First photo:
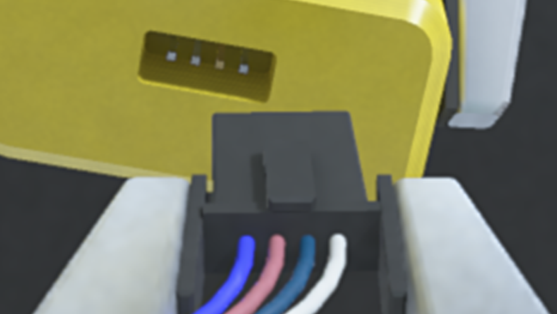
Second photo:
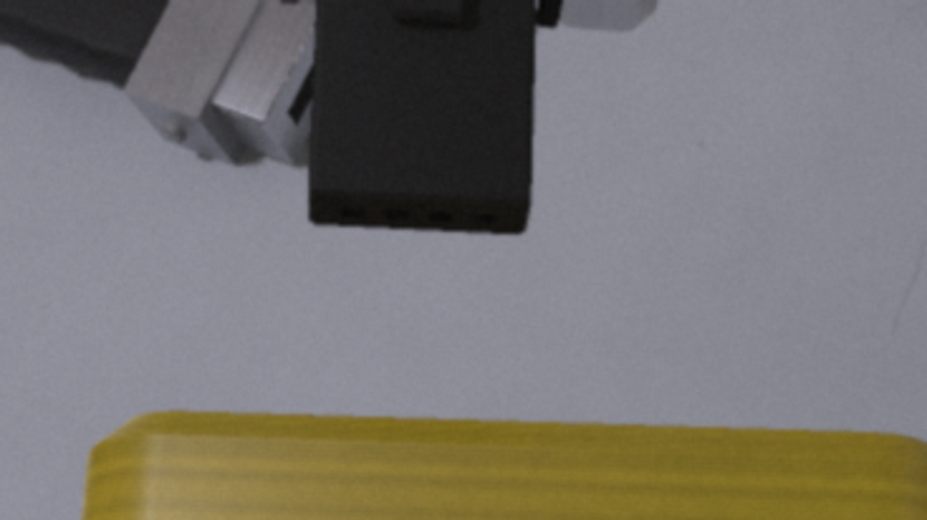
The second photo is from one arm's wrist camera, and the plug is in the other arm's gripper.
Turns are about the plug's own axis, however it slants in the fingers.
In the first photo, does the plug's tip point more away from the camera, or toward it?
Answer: away
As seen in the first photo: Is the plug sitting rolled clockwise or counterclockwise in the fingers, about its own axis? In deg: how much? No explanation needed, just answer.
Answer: 0°
